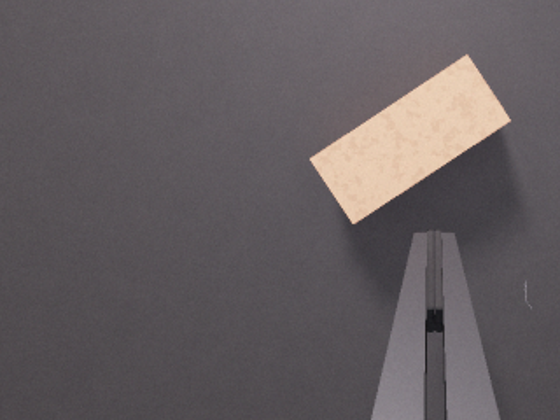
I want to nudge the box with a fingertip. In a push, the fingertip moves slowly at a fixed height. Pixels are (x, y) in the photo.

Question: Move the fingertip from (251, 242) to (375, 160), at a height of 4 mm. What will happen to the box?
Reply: It slides along with almost no turn.
